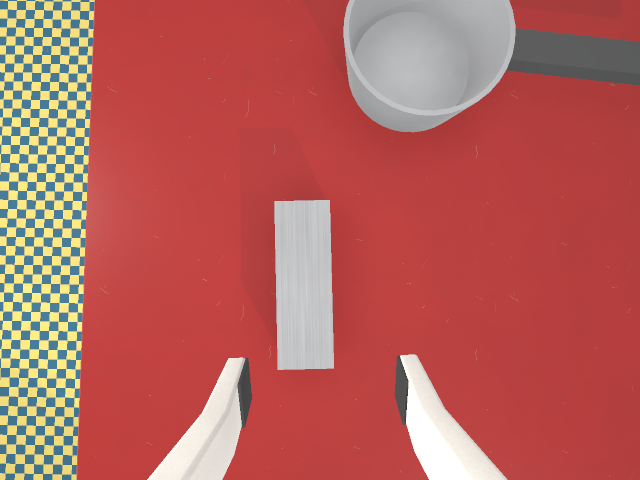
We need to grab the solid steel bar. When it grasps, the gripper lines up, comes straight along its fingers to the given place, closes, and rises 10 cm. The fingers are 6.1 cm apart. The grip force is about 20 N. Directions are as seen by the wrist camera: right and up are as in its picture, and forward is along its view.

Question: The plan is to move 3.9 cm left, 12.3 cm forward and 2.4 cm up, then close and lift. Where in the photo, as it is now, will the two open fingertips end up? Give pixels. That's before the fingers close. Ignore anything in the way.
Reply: [231, 285] and [310, 283]

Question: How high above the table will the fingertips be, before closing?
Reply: 1.5 cm

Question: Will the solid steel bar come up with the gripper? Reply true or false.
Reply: false

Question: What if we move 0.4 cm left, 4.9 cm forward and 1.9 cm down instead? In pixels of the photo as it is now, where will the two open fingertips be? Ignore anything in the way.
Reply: [261, 378] and [370, 376]

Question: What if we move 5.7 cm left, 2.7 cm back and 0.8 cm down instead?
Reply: [69, 433] and [245, 429]
